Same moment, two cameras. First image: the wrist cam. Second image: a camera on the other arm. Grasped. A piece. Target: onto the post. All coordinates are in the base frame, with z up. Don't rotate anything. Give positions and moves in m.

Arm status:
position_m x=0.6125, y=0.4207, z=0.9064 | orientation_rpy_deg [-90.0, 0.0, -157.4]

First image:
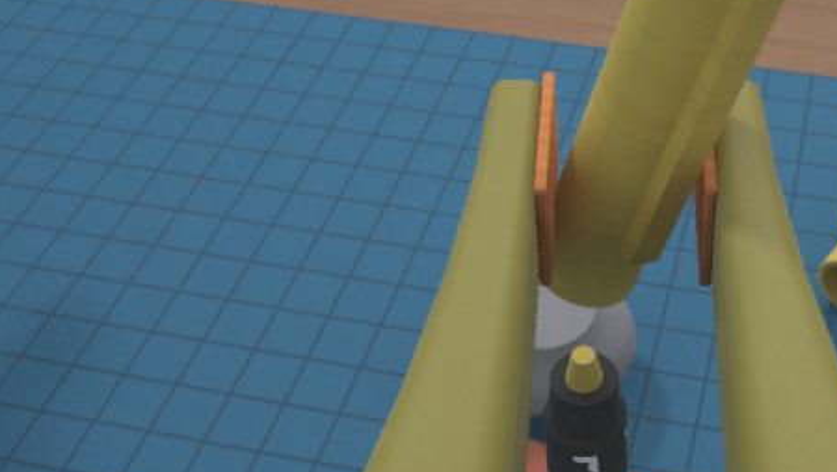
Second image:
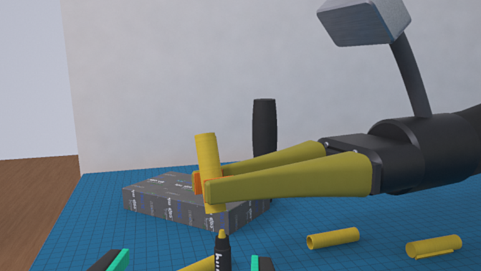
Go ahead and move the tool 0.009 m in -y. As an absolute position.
x=0.6125, y=0.4117, z=0.9064
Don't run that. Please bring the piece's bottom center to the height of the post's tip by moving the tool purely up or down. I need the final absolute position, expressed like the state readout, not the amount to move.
x=0.6125, y=0.4207, z=0.8926
